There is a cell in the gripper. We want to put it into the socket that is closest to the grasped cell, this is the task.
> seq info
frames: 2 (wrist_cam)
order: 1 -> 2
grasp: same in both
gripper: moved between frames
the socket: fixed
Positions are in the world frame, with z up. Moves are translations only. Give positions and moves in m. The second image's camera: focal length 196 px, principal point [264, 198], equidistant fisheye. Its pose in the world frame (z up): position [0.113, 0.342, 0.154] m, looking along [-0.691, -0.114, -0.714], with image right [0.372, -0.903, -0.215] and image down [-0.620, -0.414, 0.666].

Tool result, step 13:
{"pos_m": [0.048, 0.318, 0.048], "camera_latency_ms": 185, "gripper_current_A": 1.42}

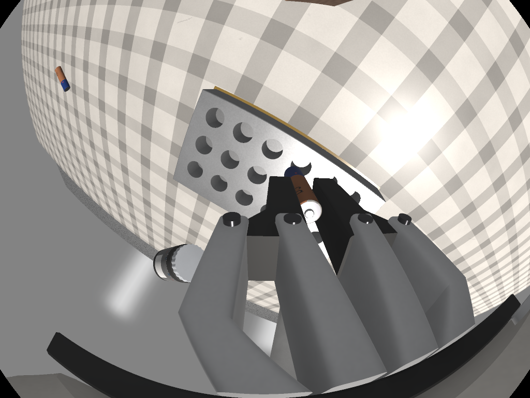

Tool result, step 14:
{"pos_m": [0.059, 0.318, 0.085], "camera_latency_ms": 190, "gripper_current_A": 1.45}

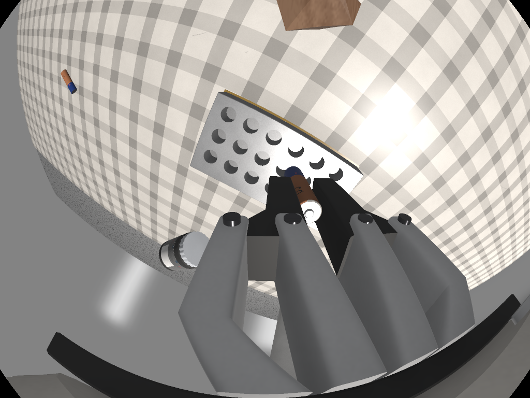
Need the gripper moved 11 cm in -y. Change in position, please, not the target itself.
[0.000, -0.110, 0.000]
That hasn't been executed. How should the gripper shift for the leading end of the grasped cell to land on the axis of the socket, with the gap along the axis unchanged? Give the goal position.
[0.063, 0.317, 0.084]
